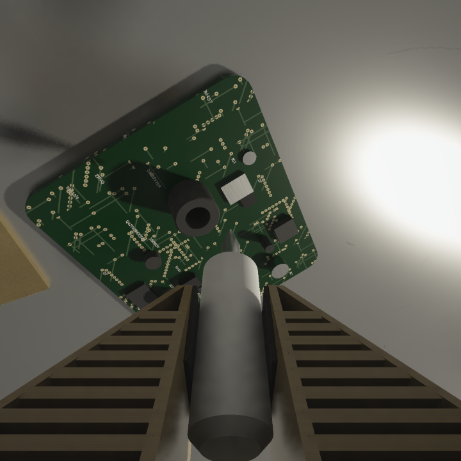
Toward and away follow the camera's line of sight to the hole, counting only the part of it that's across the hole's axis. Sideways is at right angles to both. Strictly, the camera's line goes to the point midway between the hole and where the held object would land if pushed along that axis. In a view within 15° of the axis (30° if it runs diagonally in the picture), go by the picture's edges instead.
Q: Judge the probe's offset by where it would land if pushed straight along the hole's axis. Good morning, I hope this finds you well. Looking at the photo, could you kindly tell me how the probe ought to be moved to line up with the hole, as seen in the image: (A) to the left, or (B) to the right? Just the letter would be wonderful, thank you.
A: A
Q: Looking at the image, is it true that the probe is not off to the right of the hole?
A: No
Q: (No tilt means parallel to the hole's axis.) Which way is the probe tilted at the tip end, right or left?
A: Right
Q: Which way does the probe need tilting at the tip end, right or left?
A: Left
